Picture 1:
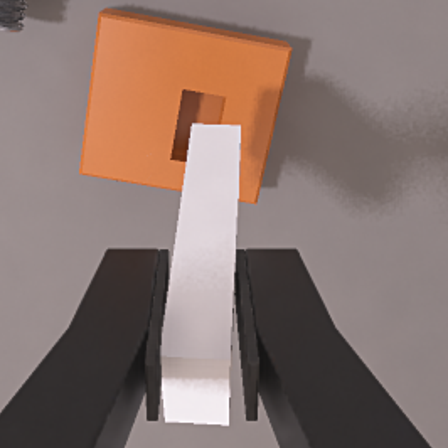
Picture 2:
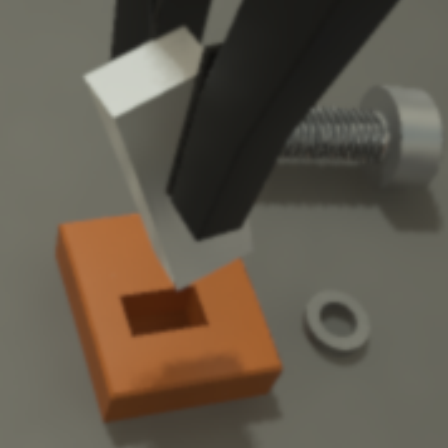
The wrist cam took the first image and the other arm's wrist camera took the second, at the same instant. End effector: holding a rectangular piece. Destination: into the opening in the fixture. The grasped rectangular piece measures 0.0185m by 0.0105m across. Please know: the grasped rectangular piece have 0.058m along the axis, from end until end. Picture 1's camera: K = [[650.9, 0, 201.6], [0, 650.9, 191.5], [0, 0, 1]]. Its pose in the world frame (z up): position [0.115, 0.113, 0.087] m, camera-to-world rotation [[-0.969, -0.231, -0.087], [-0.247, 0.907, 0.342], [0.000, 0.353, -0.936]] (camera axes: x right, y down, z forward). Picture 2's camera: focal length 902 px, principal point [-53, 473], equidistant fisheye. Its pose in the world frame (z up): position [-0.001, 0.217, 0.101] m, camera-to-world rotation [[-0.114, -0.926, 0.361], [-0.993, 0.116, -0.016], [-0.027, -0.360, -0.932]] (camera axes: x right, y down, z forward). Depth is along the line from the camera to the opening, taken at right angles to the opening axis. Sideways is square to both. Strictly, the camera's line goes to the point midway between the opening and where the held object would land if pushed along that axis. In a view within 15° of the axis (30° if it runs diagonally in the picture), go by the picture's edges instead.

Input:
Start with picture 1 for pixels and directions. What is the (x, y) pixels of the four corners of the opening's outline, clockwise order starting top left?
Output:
[182, 89], [226, 96], [212, 166], [170, 159]
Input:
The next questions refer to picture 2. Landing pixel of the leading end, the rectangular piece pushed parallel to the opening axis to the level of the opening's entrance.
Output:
[176, 323]
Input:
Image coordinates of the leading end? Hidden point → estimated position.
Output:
[204, 251]
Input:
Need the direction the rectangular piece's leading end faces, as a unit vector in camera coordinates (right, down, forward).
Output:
[0.38, 0.28, 0.88]
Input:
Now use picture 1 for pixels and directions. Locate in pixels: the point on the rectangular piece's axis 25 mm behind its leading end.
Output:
[209, 239]
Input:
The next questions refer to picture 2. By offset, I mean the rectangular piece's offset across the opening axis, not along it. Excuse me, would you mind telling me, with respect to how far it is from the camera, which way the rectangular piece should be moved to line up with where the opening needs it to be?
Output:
Farther from the camera
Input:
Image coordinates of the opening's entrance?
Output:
[164, 310]
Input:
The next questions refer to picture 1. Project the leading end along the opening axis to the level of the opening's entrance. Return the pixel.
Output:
[214, 124]
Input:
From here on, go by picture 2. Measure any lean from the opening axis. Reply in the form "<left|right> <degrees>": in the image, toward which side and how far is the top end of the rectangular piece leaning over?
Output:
left 18
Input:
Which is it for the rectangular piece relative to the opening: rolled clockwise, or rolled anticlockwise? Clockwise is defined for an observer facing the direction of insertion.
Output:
Anticlockwise
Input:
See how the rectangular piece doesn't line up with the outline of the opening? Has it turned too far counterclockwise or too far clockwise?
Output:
counterclockwise
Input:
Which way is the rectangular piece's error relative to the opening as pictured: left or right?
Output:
Right
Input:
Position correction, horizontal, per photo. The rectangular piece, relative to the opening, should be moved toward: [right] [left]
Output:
Left
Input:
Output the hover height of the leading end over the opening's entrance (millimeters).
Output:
29.8
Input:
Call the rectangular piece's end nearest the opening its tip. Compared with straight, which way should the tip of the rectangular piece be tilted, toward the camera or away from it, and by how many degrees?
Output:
Toward the camera, 12°
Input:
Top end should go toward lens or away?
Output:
away
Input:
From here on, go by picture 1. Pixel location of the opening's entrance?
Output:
[197, 128]
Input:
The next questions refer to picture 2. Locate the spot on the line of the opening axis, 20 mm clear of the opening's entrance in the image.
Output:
[180, 263]
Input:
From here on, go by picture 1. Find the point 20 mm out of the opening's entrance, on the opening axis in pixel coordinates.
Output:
[197, 150]
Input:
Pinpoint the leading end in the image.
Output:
[216, 158]
